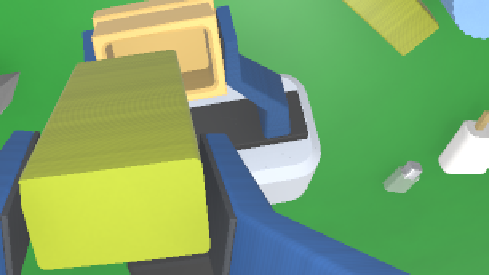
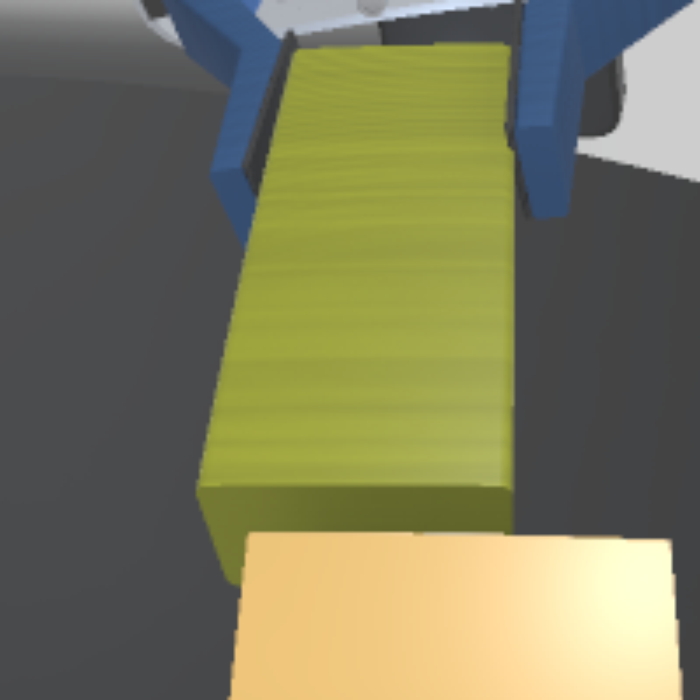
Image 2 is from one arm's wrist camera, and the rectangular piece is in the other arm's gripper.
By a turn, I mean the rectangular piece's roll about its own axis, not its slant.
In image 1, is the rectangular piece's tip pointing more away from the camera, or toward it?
away
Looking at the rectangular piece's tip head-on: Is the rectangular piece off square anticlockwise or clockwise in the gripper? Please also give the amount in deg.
clockwise, 10 deg
